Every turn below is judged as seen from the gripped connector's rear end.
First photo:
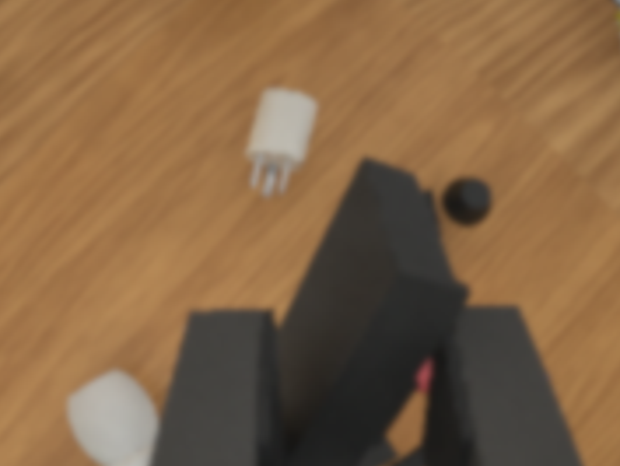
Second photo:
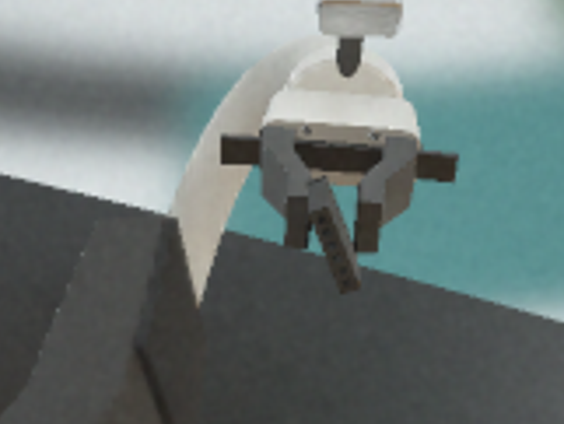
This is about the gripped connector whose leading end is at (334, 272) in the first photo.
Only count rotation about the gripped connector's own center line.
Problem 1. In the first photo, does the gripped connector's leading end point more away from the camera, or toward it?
Away
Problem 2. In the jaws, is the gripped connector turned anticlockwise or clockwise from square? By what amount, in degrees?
Clockwise, 23.9 degrees
